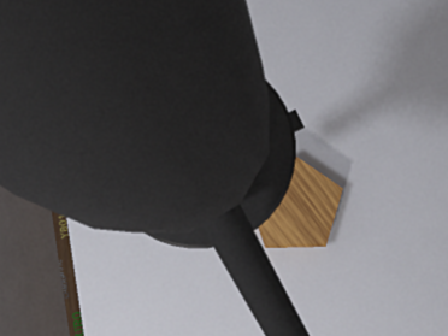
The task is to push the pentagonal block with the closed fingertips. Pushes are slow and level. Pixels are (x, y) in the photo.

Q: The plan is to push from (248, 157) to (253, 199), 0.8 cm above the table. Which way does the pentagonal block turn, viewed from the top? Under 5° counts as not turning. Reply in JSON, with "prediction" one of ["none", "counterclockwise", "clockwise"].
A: {"prediction": "counterclockwise"}
